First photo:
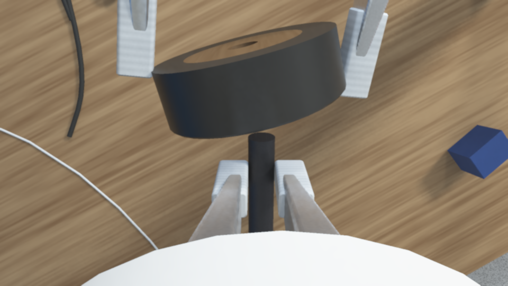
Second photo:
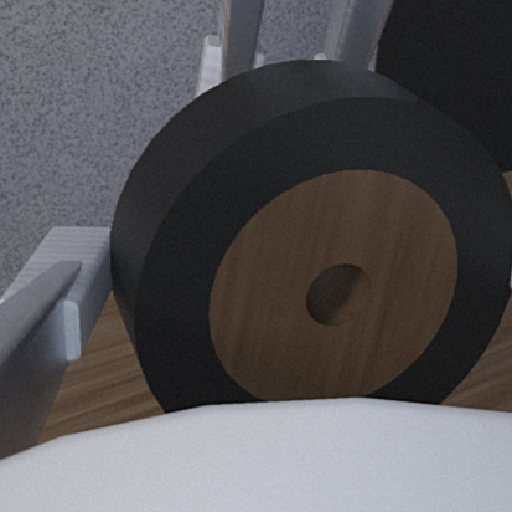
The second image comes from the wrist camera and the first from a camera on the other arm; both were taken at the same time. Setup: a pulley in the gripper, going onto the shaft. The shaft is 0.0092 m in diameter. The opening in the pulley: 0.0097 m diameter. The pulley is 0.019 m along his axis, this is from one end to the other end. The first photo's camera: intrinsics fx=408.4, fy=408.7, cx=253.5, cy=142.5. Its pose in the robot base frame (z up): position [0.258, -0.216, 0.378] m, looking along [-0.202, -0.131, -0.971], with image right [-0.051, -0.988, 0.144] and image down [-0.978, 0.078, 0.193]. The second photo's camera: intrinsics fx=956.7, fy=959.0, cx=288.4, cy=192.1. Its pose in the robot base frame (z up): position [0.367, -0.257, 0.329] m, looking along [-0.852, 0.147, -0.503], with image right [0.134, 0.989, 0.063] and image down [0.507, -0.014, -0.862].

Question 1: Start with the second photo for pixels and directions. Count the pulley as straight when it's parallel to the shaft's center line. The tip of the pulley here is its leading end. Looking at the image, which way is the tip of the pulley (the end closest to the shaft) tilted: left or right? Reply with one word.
left

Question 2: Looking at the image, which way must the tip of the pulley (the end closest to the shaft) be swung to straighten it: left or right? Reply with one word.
right

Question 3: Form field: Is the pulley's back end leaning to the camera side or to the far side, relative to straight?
The back end leans 7.0° to the far side.

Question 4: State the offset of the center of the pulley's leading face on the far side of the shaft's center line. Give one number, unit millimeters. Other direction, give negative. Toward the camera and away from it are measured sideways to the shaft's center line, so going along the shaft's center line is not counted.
-1.6

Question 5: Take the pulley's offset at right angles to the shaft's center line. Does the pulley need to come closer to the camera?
No.

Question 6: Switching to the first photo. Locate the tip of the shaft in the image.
[261, 136]

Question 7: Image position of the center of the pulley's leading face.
[256, 103]

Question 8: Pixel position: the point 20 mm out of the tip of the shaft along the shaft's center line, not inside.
[262, 78]

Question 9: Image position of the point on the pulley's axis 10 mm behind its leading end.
[249, 73]

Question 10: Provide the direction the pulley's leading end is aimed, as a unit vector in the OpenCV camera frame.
[0.23, 0.91, 0.34]

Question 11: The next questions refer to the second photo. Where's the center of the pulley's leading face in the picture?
[291, 237]

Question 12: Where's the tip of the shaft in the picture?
[269, 221]

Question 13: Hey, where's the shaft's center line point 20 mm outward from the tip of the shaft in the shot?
[283, 271]

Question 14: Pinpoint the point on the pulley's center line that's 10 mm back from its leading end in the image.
[315, 266]

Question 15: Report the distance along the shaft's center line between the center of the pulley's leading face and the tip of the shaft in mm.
12.4 mm

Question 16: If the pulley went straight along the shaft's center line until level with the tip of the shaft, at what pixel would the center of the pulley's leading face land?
[282, 208]

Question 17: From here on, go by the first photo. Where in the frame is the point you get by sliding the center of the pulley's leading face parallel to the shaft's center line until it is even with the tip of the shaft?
[256, 139]
